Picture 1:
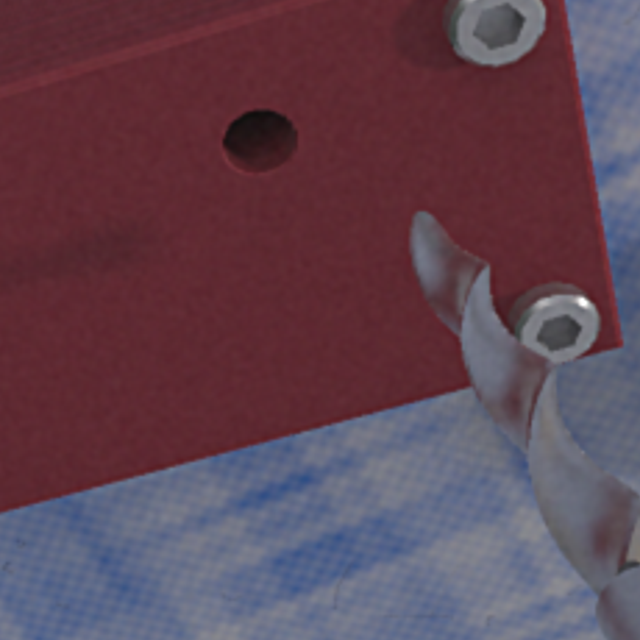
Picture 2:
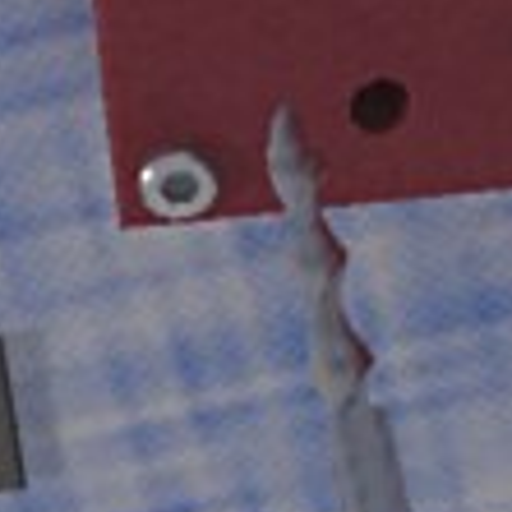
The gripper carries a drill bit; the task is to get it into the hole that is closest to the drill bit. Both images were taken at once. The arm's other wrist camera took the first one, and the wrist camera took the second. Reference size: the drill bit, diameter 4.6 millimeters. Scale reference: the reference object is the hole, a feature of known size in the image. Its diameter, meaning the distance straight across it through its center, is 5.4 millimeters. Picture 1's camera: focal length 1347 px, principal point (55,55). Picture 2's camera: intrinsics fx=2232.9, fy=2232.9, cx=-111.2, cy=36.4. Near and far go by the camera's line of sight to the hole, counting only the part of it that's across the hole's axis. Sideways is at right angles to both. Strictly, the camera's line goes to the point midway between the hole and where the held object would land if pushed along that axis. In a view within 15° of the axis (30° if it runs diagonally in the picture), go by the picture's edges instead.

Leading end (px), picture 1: (431,238)
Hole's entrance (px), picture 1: (259,143)
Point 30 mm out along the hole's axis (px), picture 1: (352,414)
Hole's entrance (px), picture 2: (382,107)
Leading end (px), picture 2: (289,126)
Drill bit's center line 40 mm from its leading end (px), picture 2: (369,479)
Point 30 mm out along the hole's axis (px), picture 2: (452,306)
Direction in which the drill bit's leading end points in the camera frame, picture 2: [0.01, -0.56, 0.83]
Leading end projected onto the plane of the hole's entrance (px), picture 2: (273,67)
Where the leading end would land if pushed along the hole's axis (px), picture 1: (394,165)

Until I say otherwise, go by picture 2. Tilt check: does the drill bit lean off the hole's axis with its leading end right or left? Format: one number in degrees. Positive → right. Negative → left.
2

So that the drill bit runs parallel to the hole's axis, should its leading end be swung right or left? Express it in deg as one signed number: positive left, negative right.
2

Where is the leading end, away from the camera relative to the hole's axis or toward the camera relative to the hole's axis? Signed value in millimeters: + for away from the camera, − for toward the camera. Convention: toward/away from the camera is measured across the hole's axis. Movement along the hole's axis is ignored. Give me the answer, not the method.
-7.0

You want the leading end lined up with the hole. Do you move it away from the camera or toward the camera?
Away

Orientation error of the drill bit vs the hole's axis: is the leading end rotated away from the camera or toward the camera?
Toward

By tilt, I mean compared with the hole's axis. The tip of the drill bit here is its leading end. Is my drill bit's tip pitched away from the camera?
No.

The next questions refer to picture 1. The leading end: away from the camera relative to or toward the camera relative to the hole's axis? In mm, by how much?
Away, 6.2 mm

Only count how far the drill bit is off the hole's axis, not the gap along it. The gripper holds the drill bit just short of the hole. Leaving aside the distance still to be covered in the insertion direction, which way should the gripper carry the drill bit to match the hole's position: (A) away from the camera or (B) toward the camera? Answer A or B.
B
